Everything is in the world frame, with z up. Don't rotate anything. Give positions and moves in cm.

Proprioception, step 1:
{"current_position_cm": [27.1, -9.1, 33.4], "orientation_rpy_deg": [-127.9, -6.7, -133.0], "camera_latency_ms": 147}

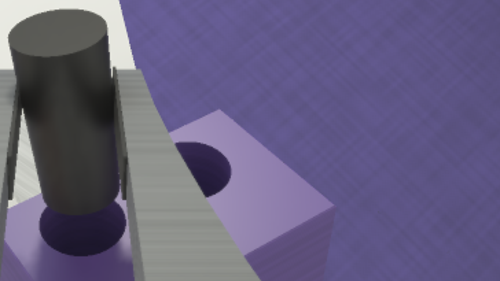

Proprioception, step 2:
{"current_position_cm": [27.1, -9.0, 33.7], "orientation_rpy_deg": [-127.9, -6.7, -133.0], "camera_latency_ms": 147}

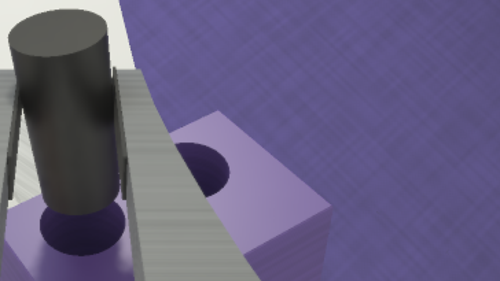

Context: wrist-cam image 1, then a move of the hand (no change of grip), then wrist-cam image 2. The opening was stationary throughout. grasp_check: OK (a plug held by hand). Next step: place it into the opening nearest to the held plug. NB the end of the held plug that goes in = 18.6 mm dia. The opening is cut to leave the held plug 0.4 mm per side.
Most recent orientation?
[-127.9, -6.7, -133.0]

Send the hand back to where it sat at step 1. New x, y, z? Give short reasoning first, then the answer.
Now at [27.1, -9.0, 33.7]
Move by [0.0, -0.1, -0.3]
x: 27.1 + 0.0 = 27.1
y: -9.0 - 0.1 = -9.1
z: 33.7 - 0.3 = 33.4
Answer: [27.1, -9.1, 33.4]

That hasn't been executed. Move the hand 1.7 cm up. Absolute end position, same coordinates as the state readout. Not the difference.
[27.1, -9.0, 35.4]
